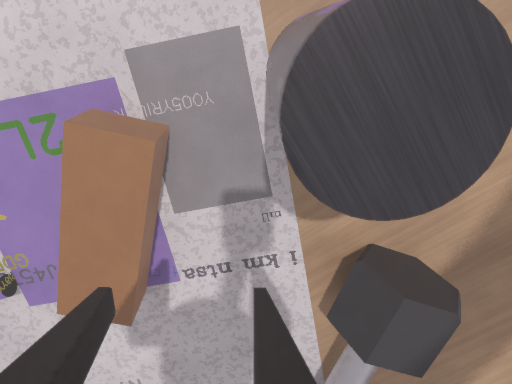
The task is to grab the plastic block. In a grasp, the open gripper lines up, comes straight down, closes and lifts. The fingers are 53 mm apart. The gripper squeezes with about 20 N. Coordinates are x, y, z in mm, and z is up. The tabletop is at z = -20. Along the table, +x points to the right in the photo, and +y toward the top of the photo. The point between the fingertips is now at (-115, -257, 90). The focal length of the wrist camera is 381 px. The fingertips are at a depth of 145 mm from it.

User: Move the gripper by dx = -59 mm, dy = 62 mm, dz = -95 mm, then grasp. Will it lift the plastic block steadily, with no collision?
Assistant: No.

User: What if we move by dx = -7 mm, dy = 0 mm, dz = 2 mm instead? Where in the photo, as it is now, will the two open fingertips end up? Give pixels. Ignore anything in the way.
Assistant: (94, 303) and (235, 303)

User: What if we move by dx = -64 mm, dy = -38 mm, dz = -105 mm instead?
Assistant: (79, 244) and (158, 244)
